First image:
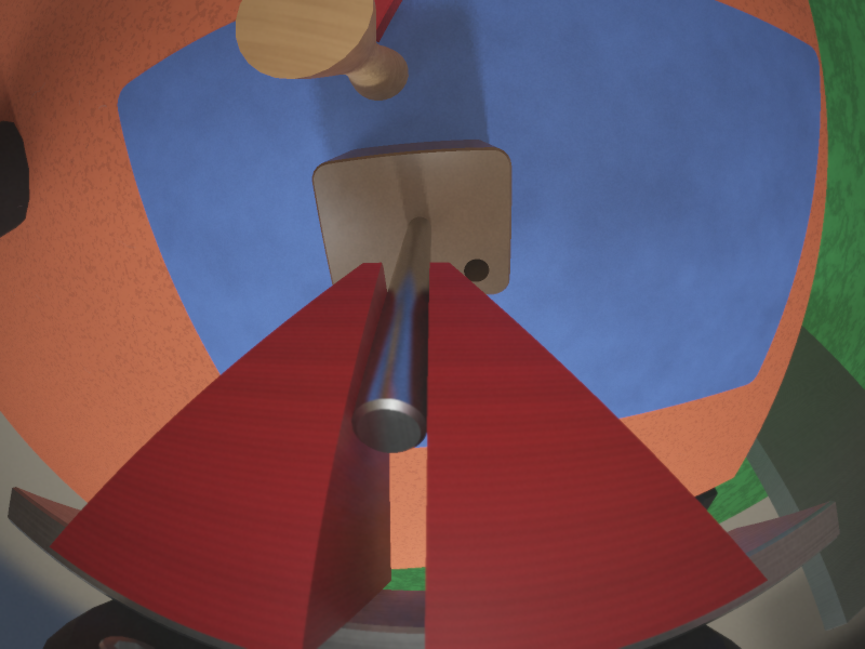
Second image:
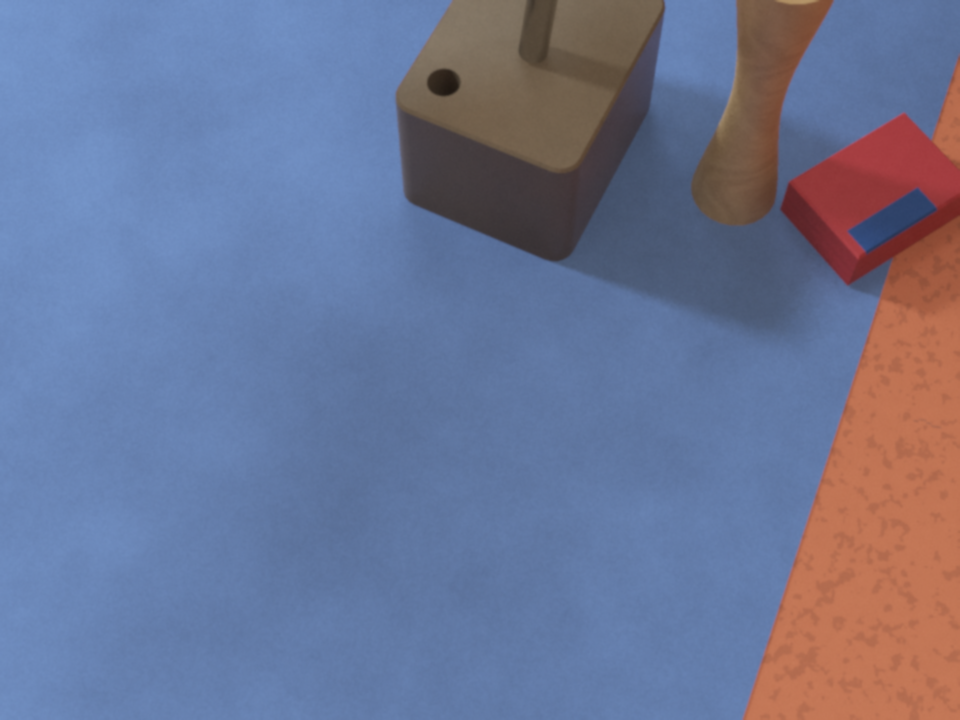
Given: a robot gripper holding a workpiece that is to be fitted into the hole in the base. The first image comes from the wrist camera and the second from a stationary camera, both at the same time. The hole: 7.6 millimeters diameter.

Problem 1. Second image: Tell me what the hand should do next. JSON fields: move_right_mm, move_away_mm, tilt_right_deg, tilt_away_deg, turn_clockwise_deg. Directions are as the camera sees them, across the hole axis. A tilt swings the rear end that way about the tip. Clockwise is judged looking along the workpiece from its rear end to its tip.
{"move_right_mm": -19.9, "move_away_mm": -7.9, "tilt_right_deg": -4, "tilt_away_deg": 2, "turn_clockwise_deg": 0}
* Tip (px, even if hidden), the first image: (419,228)
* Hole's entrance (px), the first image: (476,270)
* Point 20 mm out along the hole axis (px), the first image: (485,303)
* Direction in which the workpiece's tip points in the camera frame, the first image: [0.00, -0.47, 0.88]
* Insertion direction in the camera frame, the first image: [0.00, -0.55, 0.84]
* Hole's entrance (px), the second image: (443,82)
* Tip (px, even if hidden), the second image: (532,52)
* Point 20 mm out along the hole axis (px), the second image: (441,25)
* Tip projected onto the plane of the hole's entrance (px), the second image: (532,53)
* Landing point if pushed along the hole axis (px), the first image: (419,227)
